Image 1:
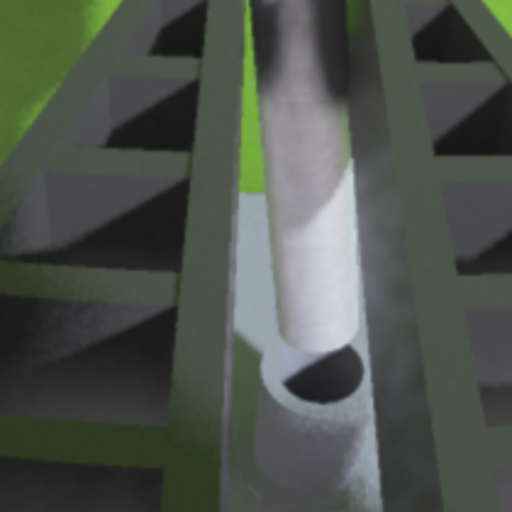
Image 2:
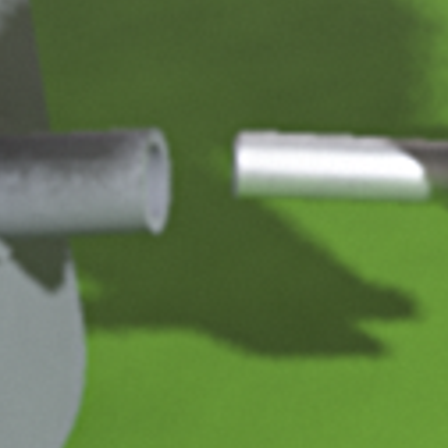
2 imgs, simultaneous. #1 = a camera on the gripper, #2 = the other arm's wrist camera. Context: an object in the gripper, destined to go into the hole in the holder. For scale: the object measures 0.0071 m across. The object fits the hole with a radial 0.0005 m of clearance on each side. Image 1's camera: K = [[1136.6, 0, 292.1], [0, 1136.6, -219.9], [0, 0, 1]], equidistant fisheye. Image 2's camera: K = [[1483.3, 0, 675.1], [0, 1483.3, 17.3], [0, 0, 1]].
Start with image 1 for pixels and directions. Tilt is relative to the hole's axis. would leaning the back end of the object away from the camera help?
no

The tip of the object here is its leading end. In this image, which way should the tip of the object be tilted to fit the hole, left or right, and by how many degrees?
Left, 8 degrees

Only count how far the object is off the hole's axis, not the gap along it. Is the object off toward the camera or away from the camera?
toward the camera

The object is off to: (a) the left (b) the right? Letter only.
a
